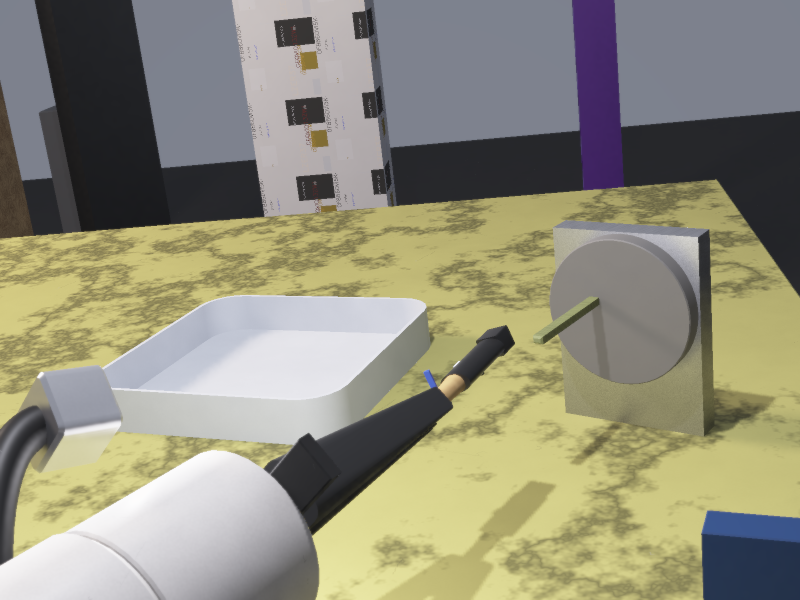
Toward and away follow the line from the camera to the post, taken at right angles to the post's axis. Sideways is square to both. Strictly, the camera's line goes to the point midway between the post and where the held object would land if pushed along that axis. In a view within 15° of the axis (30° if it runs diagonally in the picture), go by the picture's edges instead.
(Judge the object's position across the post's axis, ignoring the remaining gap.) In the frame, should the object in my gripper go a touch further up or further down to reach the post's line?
down
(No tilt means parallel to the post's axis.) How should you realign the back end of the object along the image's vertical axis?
Tilt it up
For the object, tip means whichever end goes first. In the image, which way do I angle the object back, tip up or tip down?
Tip down
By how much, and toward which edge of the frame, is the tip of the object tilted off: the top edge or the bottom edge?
7.5° toward the top edge
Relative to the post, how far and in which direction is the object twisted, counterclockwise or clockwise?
It's twisted 18.1° counterclockwise.
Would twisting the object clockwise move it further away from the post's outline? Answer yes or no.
No
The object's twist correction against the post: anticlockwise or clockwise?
The twist correction is clockwise.
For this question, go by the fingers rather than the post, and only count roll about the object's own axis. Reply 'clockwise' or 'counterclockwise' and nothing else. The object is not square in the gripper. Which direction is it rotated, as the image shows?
clockwise
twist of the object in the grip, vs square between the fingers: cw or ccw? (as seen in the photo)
cw
